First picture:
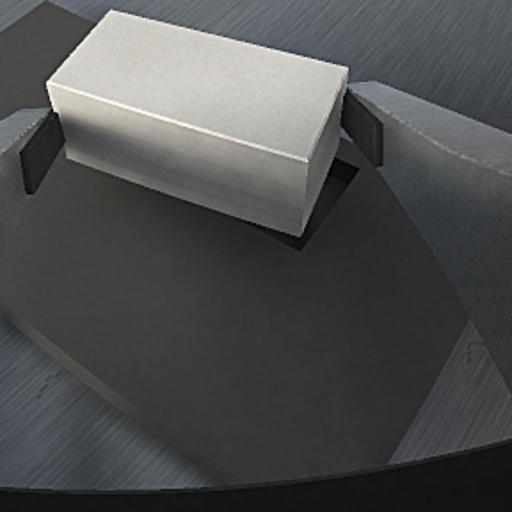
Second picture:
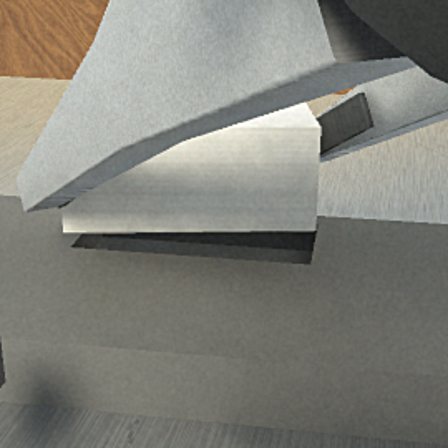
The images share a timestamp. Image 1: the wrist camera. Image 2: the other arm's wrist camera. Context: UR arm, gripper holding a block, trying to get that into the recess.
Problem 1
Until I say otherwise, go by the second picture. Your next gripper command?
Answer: Twist the block 12° clockwise, as seen from its back end. Shift the block 2 mm right and 7 mm farther from the camera. Then guide it straight in.
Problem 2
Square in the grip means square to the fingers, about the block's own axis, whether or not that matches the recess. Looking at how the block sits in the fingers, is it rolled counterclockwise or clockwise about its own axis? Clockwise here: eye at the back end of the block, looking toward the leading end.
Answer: clockwise
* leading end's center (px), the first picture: (202, 154)
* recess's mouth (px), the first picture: (229, 156)
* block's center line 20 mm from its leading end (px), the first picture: (196, 77)
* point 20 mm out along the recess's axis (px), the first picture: (226, 84)
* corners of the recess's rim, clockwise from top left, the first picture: (104, 141), (172, 79), (360, 168), (300, 252)
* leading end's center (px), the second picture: (189, 213)
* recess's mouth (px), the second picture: (198, 235)
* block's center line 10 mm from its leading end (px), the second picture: (189, 164)
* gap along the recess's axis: 7 mm
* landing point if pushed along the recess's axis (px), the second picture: (189, 248)
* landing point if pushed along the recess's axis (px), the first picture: (204, 179)
